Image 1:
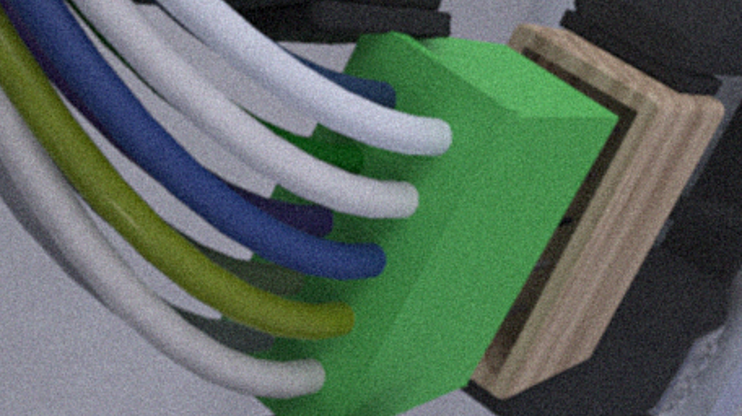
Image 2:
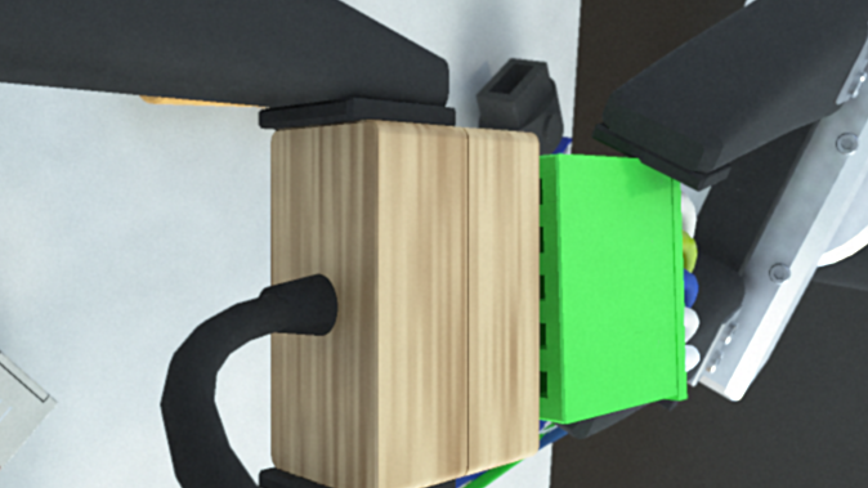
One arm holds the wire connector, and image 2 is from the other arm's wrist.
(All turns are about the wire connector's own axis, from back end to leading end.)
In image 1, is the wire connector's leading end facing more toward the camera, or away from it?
away

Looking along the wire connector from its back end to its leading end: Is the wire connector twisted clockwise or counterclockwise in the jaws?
clockwise

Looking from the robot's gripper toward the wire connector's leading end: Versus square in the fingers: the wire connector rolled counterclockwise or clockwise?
clockwise
